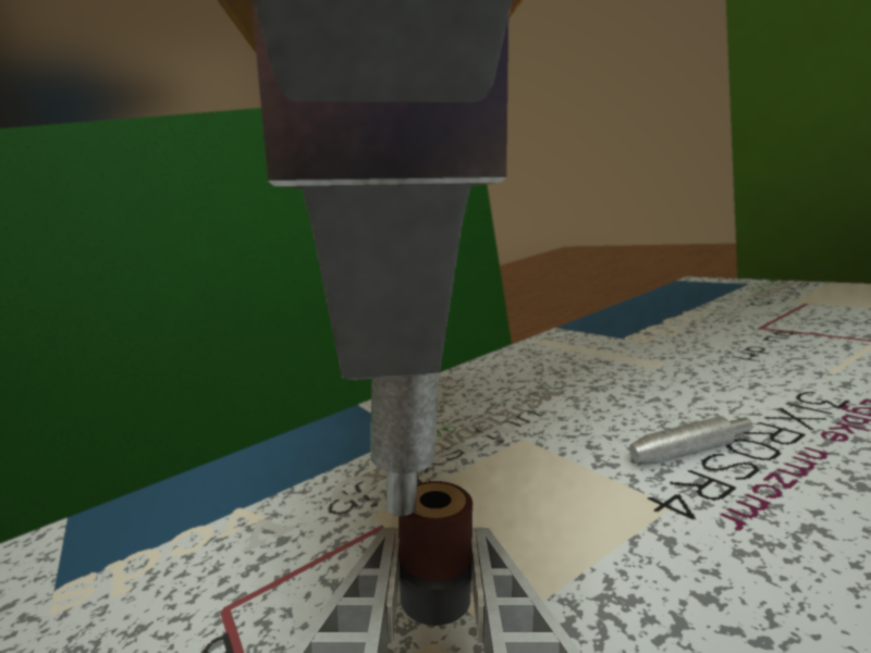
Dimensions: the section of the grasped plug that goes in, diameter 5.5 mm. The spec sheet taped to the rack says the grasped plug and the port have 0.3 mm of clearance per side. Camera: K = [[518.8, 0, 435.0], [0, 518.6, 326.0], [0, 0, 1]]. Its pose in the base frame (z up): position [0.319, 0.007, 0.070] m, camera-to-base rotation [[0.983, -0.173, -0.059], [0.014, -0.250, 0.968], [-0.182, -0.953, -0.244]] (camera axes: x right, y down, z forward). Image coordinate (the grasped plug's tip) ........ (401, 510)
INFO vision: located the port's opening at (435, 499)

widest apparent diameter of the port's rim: 32 px
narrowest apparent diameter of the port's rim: 18 px
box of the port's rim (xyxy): [419, 490, 451, 509]
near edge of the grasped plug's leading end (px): (400, 516)
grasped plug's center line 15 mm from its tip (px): (403, 435)
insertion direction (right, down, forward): [0.00, 0.97, 0.25]

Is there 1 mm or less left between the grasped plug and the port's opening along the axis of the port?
yes
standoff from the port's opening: 0.0004 m
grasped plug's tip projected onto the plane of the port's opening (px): (401, 512)
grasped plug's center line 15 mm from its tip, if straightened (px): (399, 434)
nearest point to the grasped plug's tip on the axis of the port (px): (435, 497)

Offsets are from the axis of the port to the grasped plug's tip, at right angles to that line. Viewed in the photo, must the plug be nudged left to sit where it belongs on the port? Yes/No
No

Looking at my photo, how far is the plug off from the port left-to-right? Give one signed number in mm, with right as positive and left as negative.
-6.4 mm

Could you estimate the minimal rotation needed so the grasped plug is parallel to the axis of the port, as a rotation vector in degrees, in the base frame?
[-1, -3, 0]

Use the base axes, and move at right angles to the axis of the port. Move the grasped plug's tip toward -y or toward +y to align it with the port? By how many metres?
0.0041 m +y

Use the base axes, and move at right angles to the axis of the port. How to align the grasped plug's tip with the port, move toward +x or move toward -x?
+x

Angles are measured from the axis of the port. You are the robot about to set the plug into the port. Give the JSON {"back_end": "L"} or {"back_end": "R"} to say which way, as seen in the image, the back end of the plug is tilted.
{"back_end": "R"}

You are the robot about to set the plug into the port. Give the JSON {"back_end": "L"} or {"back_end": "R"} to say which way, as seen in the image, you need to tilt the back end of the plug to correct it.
{"back_end": "L"}

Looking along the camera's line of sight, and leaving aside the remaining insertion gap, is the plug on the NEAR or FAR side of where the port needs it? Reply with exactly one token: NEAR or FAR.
NEAR

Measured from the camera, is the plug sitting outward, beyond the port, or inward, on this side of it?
Inward
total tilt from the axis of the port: 3°
